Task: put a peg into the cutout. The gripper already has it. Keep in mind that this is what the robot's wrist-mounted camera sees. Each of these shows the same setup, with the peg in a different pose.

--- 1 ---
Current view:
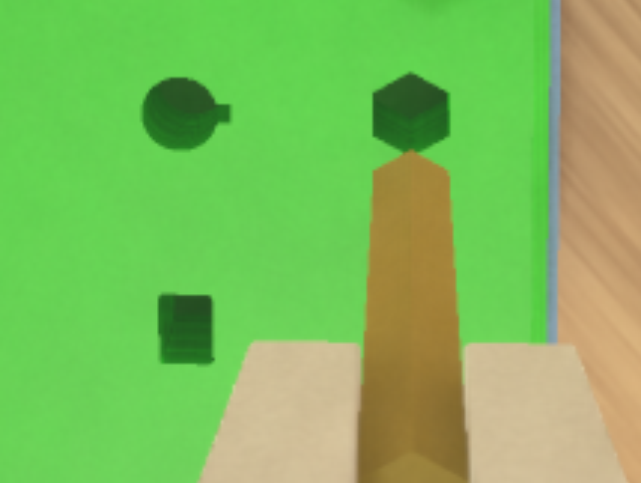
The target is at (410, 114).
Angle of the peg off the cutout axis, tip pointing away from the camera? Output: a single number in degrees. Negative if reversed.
0
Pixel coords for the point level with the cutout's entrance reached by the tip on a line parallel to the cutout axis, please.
(410, 114)
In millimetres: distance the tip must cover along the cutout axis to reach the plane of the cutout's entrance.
22.3 mm

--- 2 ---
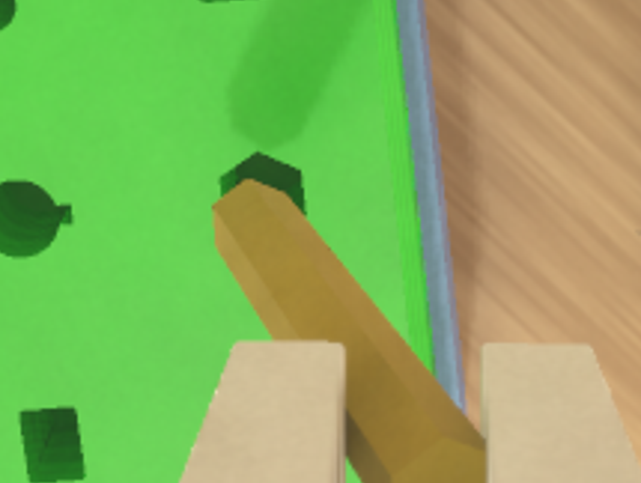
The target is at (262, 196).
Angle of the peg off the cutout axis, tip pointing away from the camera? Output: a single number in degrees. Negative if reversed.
7
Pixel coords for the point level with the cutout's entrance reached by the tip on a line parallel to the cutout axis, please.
(260, 180)
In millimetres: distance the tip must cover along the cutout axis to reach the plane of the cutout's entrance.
10.3 mm

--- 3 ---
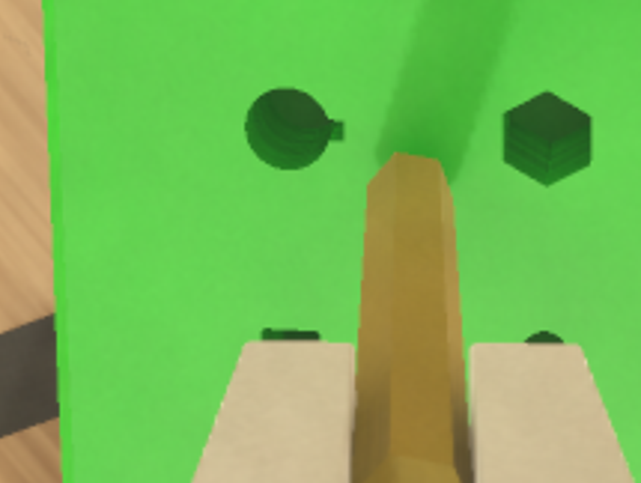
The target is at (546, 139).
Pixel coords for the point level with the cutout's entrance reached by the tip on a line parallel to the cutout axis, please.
(413, 181)
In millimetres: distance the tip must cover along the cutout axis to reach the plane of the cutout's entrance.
2.5 mm

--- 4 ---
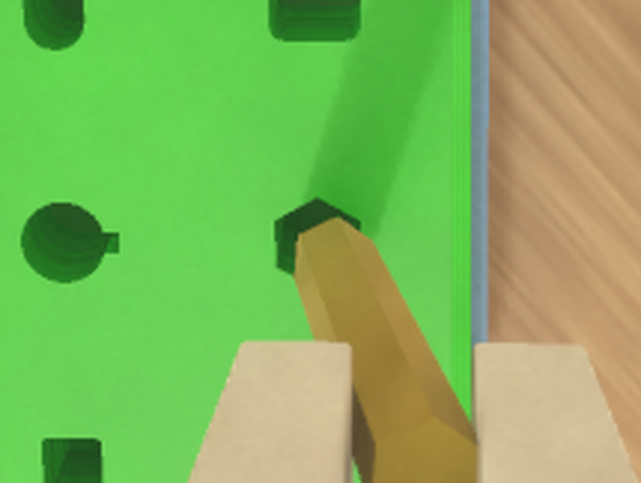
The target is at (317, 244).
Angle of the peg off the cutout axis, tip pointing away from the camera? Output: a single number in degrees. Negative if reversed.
9
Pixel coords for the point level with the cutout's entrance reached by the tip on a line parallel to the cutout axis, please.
(334, 244)
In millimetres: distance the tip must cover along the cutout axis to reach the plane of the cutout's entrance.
3.6 mm
